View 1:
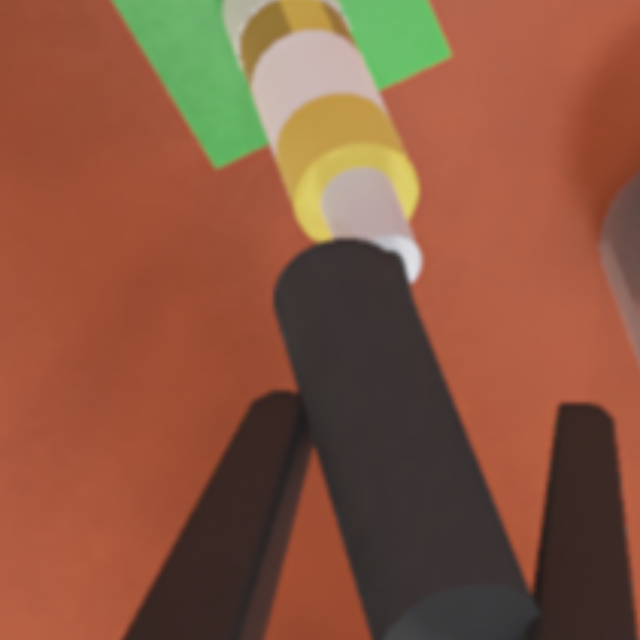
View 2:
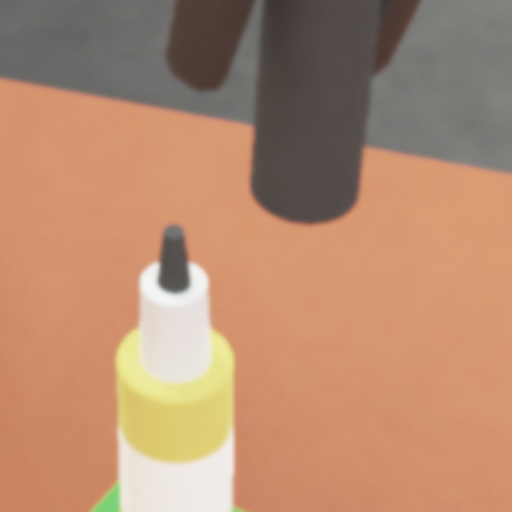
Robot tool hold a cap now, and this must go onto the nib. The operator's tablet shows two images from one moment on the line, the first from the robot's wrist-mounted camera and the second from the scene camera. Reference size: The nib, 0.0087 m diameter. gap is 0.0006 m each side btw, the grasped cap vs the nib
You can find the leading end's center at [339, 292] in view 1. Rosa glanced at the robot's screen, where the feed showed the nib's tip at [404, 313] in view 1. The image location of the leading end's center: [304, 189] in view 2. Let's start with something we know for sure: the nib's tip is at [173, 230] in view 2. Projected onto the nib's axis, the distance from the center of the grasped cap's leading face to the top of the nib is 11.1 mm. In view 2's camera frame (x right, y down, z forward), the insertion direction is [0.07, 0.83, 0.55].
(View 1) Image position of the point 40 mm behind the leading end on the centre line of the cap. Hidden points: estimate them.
[444, 595]
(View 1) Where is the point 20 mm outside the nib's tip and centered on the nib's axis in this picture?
[457, 440]
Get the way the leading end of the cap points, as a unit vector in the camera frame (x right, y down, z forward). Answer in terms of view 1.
[-0.31, -0.66, 0.69]
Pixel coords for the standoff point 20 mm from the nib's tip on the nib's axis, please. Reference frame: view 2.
[172, 98]
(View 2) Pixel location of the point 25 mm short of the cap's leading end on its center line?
[320, 15]
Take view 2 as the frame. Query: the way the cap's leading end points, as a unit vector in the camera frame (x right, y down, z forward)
[0.03, 0.82, 0.57]
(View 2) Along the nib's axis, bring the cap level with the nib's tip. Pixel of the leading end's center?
[301, 262]
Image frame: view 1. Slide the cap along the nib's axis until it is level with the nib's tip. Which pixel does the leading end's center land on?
[313, 223]
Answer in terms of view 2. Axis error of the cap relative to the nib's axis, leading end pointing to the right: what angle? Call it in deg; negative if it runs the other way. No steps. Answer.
-3
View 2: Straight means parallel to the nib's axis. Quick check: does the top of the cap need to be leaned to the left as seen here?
Yes.
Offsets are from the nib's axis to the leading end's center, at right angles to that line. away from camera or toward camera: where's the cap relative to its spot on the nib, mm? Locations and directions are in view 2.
toward camera, 4.9 mm
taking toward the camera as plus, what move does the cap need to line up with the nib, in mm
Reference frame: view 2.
-4.9 mm
